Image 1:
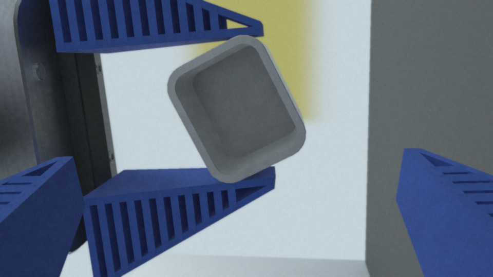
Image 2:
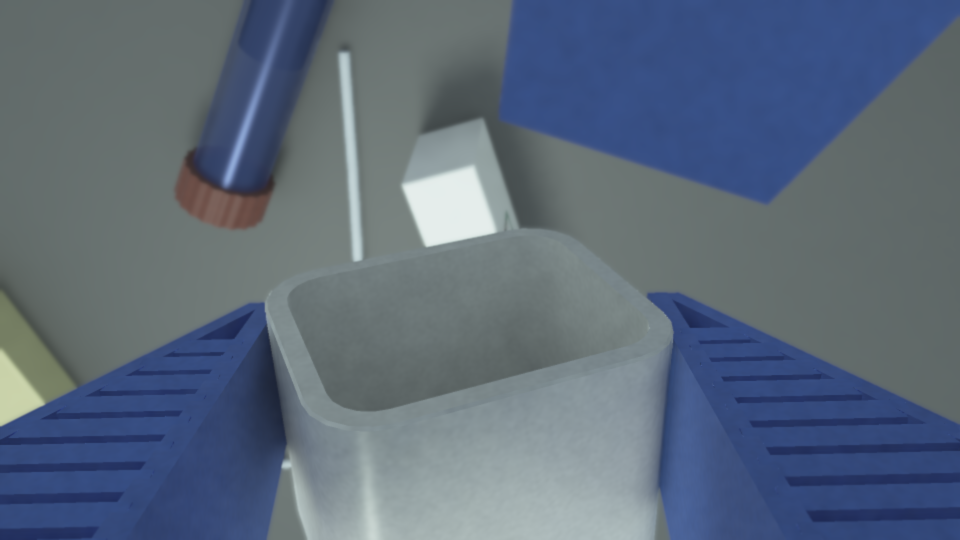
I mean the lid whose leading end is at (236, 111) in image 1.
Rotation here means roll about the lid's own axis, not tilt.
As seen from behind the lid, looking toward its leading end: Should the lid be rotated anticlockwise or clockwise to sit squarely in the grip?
Anticlockwise
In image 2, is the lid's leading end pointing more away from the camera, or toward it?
Toward
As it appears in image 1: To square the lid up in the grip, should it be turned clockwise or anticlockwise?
Clockwise
